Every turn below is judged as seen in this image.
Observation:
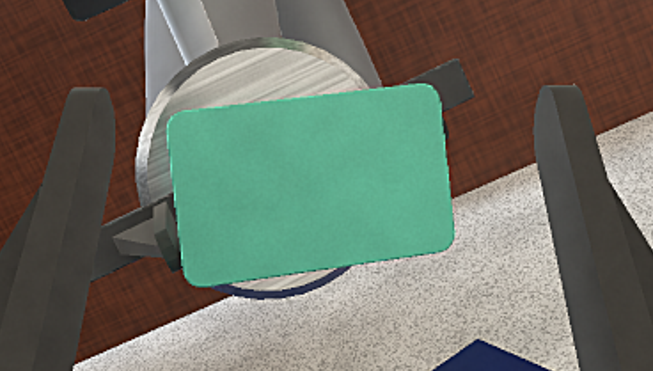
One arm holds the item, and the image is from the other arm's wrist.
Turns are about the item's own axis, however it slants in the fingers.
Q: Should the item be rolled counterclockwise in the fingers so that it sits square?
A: Yes
